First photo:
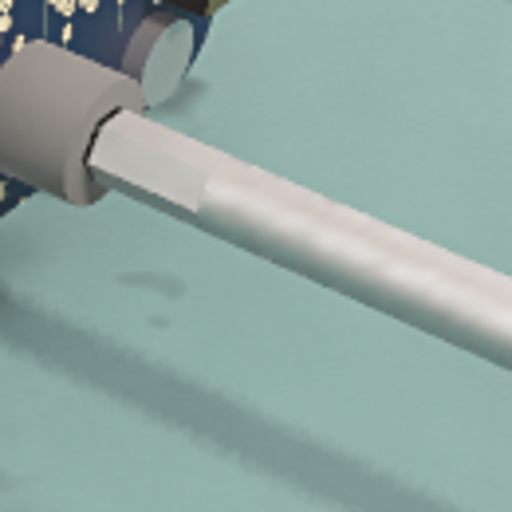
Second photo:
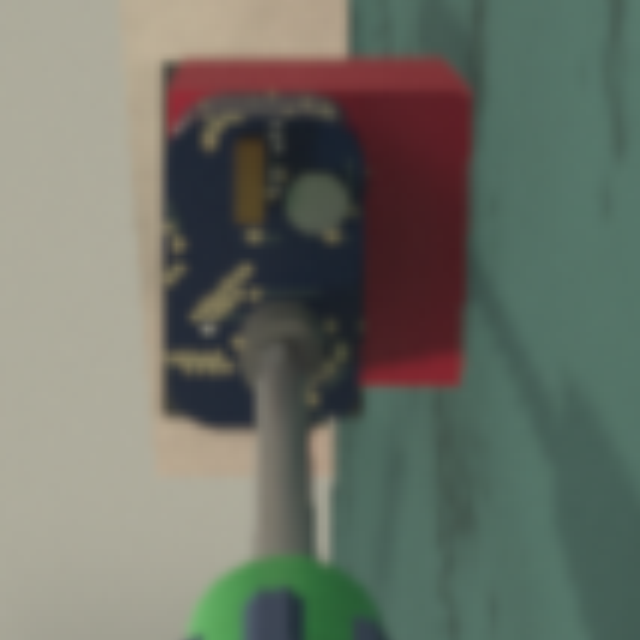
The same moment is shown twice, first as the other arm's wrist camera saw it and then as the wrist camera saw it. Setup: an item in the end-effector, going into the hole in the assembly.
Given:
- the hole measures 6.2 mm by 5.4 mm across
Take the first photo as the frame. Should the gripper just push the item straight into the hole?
Yes. It's lined up and straight, so guide it straight in.
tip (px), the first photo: [106, 144]
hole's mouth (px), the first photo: [105, 143]
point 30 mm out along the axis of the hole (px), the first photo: [458, 301]
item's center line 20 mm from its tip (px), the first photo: [337, 247]
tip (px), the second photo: [282, 360]
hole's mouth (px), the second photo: [282, 359]
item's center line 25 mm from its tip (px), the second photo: [283, 432]
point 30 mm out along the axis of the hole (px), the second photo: [282, 450]
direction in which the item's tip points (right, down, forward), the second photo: [0.00, -0.45, 0.89]
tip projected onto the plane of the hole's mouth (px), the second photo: [282, 360]
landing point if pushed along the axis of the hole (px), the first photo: [104, 143]
